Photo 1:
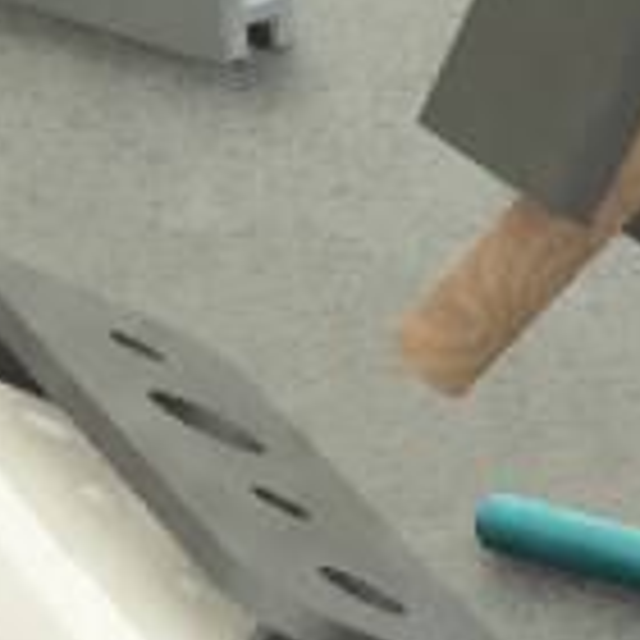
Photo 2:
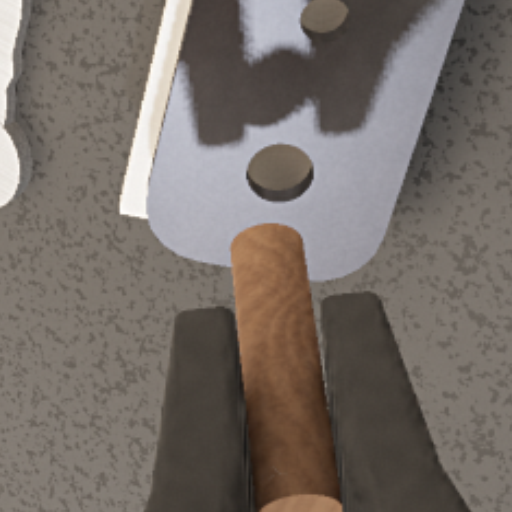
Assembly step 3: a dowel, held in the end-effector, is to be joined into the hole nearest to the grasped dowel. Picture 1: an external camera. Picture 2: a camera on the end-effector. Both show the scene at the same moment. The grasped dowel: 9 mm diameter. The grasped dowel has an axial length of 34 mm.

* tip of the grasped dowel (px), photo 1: (428, 363)
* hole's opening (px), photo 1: (361, 590)
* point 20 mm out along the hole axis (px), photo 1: (458, 408)
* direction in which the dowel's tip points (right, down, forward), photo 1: [-0.68, 0.66, 0.30]
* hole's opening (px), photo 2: (280, 173)
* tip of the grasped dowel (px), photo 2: (266, 246)
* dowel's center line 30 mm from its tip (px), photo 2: (295, 478)
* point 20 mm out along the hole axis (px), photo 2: (291, 256)
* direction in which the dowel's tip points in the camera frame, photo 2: [-0.08, -0.69, 0.72]
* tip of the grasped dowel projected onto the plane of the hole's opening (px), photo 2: (257, 153)
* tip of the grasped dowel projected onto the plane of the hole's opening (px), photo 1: (319, 567)
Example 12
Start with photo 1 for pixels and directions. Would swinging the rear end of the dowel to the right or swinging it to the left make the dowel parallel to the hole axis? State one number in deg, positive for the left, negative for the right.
14
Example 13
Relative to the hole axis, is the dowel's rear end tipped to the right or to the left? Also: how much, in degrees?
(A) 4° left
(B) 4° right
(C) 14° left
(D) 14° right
D
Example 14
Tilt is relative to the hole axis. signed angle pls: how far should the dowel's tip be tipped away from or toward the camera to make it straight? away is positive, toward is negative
-13°
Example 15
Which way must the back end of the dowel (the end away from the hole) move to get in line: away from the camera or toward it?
Away from the camera
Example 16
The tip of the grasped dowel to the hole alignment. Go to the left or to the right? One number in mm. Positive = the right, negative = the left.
4.5
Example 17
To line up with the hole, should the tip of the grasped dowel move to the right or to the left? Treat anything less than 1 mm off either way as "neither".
right
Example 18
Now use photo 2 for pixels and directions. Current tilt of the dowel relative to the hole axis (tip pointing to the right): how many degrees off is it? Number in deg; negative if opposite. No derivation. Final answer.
-1
